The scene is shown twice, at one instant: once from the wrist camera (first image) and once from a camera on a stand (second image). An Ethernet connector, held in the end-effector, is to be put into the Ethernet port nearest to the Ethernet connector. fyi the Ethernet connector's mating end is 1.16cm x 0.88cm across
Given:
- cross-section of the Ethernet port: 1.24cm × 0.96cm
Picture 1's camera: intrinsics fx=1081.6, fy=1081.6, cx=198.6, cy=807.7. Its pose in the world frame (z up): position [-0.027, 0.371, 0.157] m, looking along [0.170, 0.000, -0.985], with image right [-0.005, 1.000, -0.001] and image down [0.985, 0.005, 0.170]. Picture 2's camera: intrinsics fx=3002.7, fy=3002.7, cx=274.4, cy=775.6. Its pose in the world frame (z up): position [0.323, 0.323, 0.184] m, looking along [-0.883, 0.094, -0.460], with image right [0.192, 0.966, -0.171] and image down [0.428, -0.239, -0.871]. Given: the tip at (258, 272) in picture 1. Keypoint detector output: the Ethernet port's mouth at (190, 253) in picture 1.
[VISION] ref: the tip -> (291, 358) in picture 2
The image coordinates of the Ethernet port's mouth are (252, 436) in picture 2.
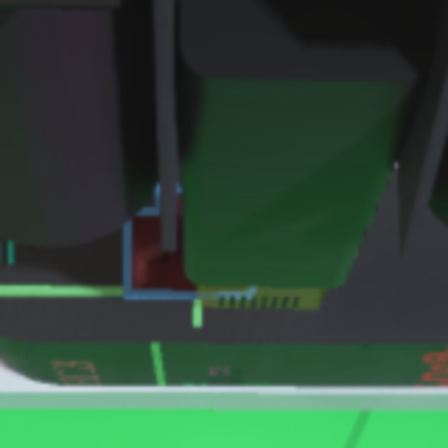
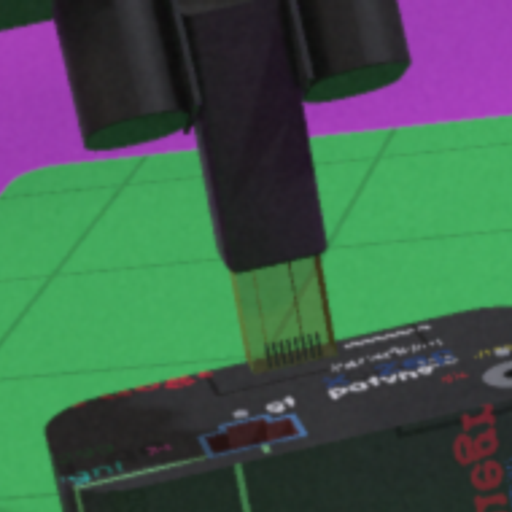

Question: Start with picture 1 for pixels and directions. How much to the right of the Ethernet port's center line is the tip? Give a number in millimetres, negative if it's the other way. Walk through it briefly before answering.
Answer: Tip at (258, 272), Ethernet port at (190, 253)
Gap along the axis ≈ 11.6 mm
Pushed straight in, it lands at (252, 306)
Its miss has a component of 65.5 px to the right
Scale that way ≈ 9.45 px/mm
Offset = 65.5 / 9.45 = 6.9 mm
Answer: +6.9
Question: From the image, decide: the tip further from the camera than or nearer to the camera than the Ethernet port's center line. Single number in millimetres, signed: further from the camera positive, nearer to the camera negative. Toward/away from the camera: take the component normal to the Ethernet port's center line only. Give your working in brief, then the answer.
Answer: Picture 1: tip at (258, 272), Ethernet port at (190, 253)
Picture 2: tip at (291, 358), Ethernet port at (252, 436)
Let g be the gap along the axis, d the offset away from picture 1's camera, and s the offset to the right in picture 1
s ≈ 6.9 mm
In picture 1 it looks -1.8 mm out along the axis: 0.3 g + 0.95 d - 0.09 s = -1.8
In picture 2 it looks 9.3 mm out along the axis: 0.93 g + 0.36 d + 0.02 s = 9.3
Solving: g = 11.8 mm, d = -5.0 mm
Answer: -5.0
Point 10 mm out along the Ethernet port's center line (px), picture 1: (189, 218)
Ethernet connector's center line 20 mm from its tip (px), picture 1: (272, 189)
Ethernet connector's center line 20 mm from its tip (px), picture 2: (266, 217)
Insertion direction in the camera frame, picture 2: [0.17, 0.87, 0.46]
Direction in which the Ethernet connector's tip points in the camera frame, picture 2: [0.17, 0.87, 0.46]
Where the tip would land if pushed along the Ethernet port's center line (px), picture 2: (306, 437)
